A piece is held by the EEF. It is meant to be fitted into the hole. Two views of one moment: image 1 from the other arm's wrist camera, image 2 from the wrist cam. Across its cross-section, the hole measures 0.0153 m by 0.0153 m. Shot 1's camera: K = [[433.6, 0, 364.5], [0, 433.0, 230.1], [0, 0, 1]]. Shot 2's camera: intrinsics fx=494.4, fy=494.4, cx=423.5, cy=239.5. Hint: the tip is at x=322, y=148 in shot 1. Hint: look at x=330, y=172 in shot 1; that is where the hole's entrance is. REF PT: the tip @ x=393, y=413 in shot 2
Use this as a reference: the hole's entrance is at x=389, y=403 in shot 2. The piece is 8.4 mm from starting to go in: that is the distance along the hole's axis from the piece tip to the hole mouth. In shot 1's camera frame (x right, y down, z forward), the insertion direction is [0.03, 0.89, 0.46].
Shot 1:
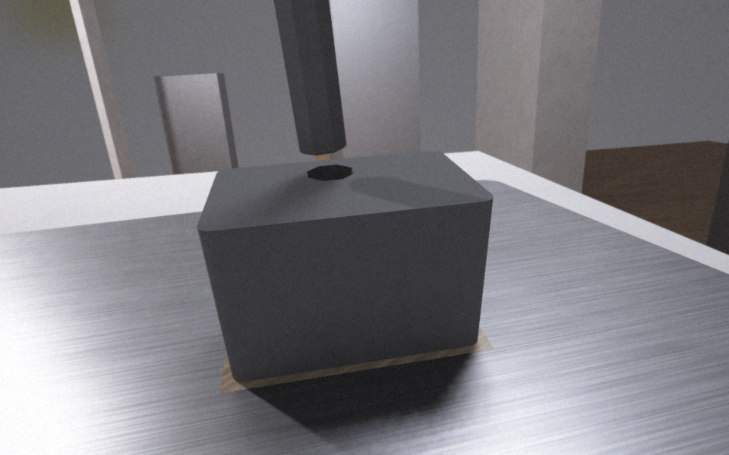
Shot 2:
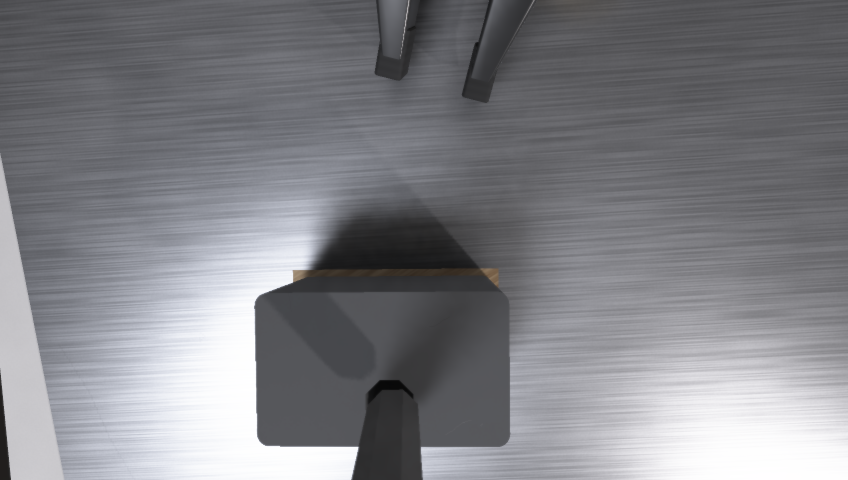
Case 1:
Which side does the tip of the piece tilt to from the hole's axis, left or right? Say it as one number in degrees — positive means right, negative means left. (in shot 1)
4
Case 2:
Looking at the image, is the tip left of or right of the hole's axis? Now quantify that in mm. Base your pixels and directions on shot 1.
left, 1.9 mm
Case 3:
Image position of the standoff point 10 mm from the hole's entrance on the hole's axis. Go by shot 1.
x=328, y=143
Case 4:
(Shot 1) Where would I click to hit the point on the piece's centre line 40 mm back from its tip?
x=302, y=11
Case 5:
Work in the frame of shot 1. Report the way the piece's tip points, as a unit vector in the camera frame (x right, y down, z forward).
[0.10, 0.88, 0.47]
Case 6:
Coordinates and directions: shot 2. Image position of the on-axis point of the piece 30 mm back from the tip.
x=389, y=460
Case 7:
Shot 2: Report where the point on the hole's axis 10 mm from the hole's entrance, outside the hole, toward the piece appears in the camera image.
x=386, y=415
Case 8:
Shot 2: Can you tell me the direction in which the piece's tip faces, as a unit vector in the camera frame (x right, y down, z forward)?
[-0.04, -0.02, 1.00]
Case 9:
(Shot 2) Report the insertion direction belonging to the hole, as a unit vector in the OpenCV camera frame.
[0.03, -0.02, 1.00]
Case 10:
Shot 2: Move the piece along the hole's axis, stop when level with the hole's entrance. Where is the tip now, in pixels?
x=395, y=403
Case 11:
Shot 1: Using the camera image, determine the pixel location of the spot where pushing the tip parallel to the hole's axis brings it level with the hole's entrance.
x=324, y=172
